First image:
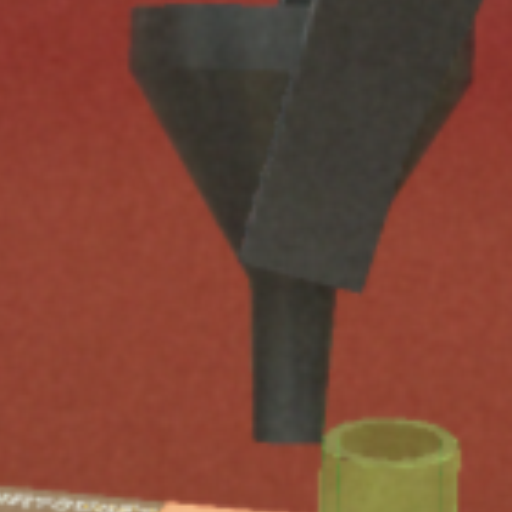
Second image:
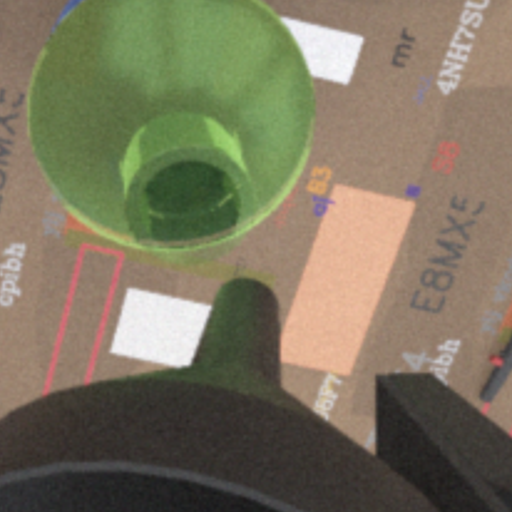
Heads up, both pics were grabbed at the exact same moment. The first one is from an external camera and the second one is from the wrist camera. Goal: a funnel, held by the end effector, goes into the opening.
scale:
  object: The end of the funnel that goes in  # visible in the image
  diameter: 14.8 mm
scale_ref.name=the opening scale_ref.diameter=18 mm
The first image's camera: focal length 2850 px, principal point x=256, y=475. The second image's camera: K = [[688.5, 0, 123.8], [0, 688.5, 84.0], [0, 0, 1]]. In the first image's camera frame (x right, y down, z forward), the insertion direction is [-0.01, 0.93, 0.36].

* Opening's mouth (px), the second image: x=190, y=207
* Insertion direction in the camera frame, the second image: [0.00, -0.26, 0.97]

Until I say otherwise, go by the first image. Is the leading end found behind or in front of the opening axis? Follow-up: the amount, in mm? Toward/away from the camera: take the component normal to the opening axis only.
11.0 mm in front

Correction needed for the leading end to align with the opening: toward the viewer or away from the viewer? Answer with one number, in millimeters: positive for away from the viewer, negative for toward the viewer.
11.0
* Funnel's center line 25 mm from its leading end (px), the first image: x=293, y=292

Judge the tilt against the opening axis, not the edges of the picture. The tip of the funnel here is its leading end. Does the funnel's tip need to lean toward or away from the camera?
It needs to lean away from the camera.
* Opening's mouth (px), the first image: x=390, y=441
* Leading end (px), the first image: x=288, y=441
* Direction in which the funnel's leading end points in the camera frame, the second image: [0.25, -0.23, 0.94]
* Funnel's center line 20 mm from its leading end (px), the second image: x=235, y=376

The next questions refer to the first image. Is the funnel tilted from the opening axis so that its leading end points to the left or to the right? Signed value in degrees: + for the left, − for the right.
0.8

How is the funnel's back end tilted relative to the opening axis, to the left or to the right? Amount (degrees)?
0.8° right
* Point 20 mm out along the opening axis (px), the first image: x=393, y=330
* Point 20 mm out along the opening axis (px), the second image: x=202, y=264
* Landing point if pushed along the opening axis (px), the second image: x=242, y=295
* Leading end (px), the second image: x=246, y=307
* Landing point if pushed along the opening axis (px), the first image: x=287, y=461
